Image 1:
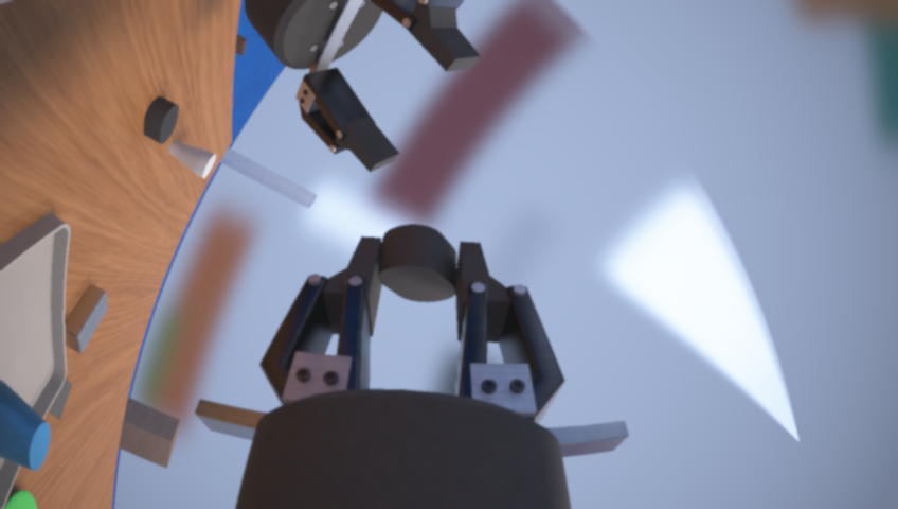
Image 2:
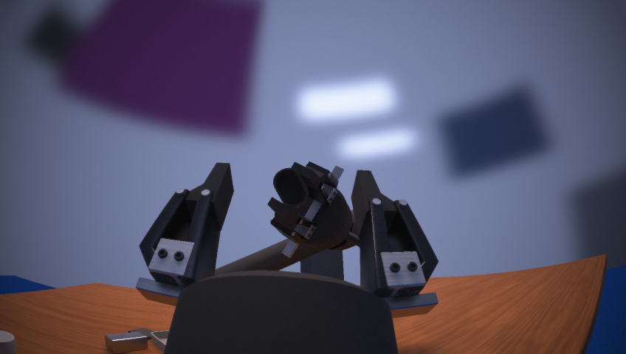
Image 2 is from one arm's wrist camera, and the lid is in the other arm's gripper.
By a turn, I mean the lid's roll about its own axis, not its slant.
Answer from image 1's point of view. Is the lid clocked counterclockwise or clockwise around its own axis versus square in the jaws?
Counterclockwise
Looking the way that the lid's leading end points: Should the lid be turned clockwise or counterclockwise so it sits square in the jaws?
Clockwise
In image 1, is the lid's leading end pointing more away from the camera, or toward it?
Away
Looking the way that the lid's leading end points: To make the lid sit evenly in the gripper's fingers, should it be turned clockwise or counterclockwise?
Clockwise
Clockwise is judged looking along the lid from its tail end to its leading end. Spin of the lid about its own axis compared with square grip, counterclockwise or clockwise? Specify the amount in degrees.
Counterclockwise, 28.3°
